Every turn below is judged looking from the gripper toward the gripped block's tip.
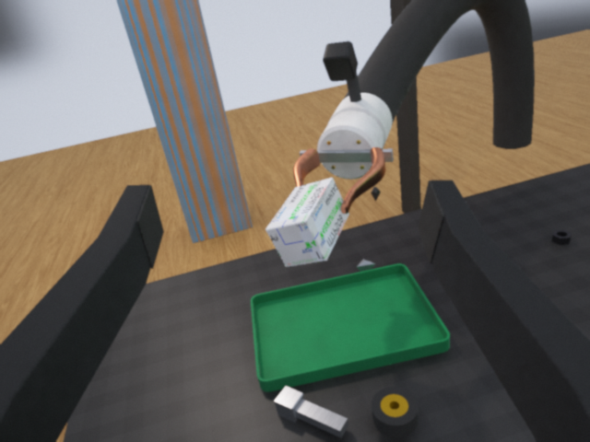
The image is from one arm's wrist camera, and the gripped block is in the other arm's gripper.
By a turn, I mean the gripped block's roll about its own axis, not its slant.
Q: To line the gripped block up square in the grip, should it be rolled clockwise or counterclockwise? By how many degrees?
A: counterclockwise, 16 degrees

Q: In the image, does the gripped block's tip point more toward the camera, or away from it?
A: toward
